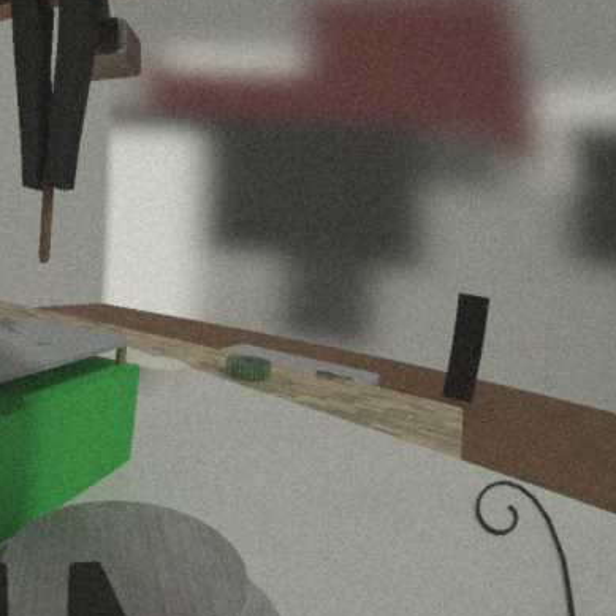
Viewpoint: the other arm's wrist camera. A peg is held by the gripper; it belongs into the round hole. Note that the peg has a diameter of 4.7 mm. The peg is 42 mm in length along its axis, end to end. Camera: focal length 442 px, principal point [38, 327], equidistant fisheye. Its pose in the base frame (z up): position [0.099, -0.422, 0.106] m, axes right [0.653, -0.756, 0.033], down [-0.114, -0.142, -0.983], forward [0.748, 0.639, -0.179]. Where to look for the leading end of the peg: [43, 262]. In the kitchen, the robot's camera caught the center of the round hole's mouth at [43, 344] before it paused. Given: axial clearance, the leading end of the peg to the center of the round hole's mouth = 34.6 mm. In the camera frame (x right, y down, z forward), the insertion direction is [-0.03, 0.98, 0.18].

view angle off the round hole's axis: 78 degrees
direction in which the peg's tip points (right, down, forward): [-0.06, 0.99, 0.12]
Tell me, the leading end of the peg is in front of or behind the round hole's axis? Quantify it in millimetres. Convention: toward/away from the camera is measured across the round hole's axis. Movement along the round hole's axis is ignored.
Can't tell exactly from this view: somewhere between 2.0 mm in front and 12.0 mm behind. I'd look again from closer, or from another side.
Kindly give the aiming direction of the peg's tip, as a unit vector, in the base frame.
[-0.07, -0.02, -1.00]
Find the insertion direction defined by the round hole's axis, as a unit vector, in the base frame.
[0.00, 0.00, -1.00]
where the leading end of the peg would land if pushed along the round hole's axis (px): [41, 343]
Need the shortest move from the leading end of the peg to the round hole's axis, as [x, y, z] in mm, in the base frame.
[0.3, -1.0, 0.0]
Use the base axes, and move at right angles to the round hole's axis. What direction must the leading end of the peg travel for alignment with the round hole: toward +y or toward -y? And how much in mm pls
-y, 1.0 mm
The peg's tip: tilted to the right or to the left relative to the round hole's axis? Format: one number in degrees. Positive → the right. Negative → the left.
-2
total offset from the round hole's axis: 1.0 mm
